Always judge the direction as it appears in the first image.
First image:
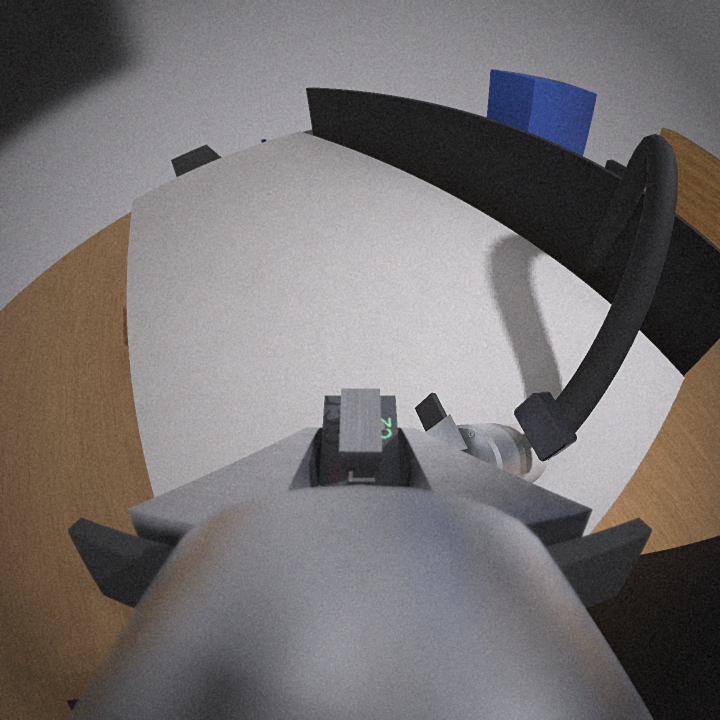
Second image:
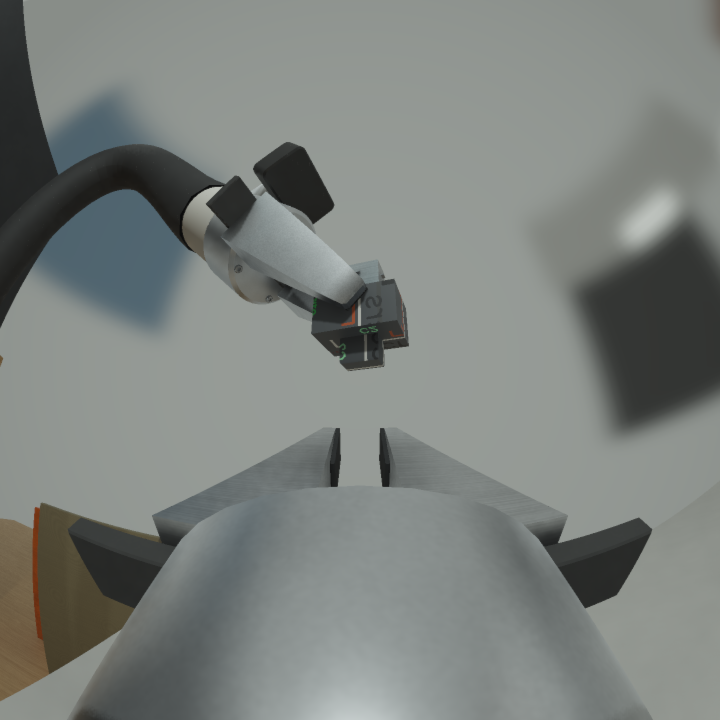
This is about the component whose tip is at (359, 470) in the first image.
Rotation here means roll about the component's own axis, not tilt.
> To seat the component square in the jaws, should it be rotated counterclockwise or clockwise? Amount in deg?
0°
